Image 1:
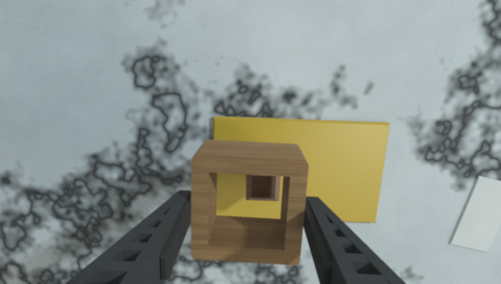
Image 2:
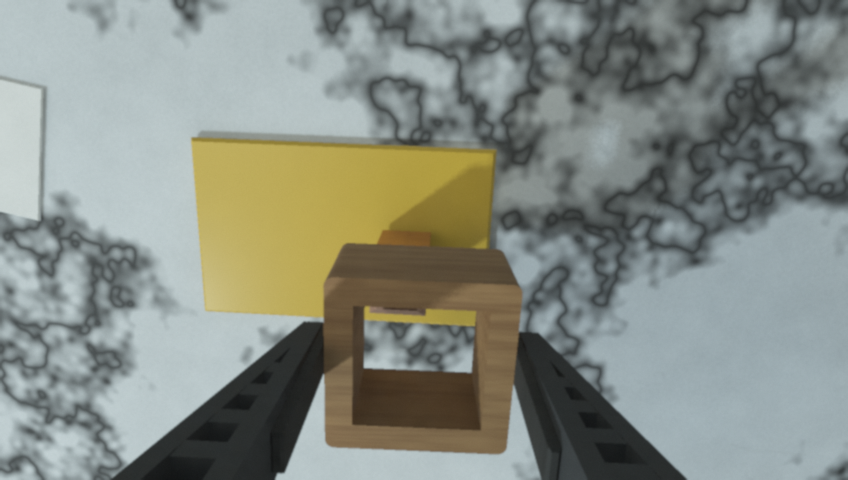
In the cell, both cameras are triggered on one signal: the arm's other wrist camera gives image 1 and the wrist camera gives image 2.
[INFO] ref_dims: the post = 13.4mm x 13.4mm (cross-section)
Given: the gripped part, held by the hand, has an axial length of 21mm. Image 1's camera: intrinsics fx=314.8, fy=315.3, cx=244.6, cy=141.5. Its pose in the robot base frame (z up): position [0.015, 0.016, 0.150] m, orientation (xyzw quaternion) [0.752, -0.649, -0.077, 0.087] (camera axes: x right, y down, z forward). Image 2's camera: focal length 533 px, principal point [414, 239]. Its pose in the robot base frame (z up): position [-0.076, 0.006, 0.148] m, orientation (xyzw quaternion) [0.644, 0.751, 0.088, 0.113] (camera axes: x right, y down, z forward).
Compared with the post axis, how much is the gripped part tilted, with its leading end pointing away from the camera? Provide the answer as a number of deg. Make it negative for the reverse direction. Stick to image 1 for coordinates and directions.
0
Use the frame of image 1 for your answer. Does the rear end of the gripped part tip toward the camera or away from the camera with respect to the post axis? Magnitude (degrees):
0°
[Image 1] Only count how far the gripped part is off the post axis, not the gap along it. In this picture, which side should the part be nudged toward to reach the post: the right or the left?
It should be nudged toward the right.
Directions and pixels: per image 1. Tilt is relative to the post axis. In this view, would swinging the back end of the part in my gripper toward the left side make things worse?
Yes
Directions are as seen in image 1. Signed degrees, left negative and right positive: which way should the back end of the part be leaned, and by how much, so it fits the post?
+2°
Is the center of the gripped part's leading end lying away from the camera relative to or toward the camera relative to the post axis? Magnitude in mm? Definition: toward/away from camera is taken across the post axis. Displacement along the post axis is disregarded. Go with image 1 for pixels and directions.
3.9 mm toward
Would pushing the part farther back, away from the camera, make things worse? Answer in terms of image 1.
No
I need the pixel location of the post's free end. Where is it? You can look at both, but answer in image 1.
[263, 186]
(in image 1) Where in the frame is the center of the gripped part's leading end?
[249, 186]
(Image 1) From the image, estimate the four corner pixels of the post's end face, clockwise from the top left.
[252, 175], [276, 176], [274, 198], [251, 197]
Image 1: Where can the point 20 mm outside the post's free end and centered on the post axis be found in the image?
[266, 209]
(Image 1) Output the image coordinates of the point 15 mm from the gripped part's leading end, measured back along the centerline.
[248, 204]
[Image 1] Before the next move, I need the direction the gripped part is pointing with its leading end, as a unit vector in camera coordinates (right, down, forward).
[0.04, -0.23, 0.97]
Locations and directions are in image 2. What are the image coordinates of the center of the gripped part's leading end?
[419, 320]
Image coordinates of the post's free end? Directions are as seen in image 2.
[397, 291]
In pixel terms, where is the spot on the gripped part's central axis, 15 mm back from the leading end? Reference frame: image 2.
[419, 354]
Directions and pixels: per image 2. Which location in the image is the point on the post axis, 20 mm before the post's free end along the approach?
[388, 329]
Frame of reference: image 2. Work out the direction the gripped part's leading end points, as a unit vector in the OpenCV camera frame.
[0.01, -0.28, 0.96]
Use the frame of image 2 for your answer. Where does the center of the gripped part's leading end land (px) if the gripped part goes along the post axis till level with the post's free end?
[421, 305]
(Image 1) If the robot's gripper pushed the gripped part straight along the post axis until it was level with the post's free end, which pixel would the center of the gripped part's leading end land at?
[249, 178]
